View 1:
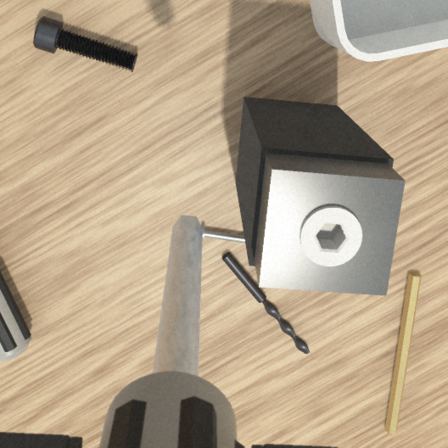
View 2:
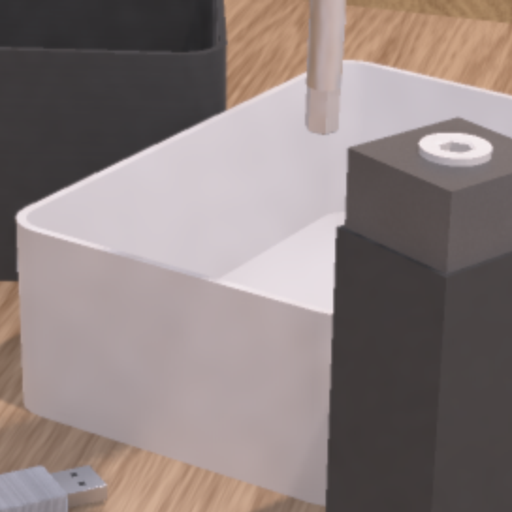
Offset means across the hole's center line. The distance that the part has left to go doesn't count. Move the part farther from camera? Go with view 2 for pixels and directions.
Yes
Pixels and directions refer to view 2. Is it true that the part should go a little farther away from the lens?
Yes
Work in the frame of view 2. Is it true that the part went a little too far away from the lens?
No
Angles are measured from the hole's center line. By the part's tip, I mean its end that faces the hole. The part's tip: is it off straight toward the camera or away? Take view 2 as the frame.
Away, by 2°.
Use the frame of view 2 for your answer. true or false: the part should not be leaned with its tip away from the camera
true
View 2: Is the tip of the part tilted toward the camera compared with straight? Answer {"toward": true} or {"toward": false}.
{"toward": false}
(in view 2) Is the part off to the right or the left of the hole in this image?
The left
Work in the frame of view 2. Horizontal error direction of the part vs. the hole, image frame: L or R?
L
